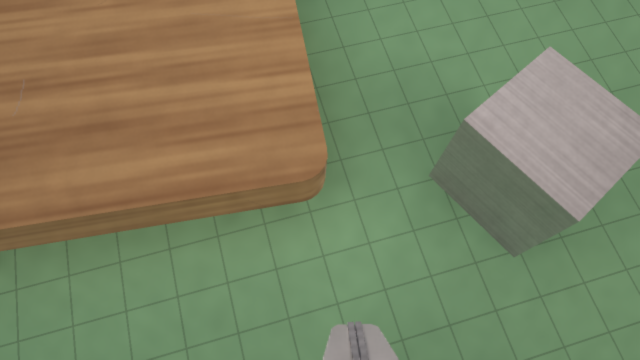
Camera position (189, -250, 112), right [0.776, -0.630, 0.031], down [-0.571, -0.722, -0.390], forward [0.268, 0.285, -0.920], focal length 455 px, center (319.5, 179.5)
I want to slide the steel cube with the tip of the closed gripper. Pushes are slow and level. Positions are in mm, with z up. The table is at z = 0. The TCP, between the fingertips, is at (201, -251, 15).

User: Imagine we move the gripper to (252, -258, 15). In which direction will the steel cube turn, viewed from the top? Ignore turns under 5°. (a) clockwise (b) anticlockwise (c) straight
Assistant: b
